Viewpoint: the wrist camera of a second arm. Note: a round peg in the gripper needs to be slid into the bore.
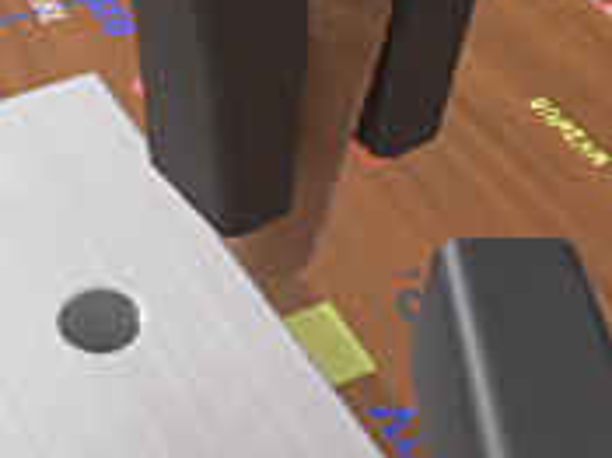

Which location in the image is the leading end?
[265, 266]
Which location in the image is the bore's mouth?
[101, 318]
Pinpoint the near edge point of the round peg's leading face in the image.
[265, 284]
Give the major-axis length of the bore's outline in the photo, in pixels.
82 px
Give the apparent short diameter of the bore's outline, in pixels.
65 px
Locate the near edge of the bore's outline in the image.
[98, 351]
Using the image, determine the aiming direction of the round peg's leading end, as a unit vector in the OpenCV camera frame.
[-0.08, 0.65, 0.75]
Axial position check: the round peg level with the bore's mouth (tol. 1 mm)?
No
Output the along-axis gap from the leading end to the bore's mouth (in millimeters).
15.4 mm
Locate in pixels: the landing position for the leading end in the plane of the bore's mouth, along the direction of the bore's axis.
[257, 344]
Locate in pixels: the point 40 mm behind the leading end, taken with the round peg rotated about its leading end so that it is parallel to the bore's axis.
[290, 3]
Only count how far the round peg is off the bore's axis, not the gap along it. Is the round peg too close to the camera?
Yes.
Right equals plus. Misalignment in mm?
21.0 mm
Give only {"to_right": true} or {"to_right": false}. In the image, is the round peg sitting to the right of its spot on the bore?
{"to_right": true}
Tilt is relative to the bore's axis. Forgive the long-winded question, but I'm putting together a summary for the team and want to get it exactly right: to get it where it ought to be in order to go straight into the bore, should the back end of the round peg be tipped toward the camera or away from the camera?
Away
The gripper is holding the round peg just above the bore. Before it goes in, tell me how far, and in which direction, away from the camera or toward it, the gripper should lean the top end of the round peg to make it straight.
9 degrees, away from the camera
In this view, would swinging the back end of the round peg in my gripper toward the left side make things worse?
No
